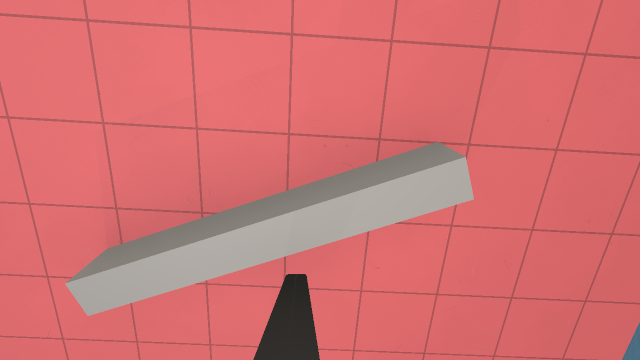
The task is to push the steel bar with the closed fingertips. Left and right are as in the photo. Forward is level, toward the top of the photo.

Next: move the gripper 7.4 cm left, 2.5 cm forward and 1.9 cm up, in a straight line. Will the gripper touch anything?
Yes

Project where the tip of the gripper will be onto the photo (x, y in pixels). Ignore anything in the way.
(100, 253)
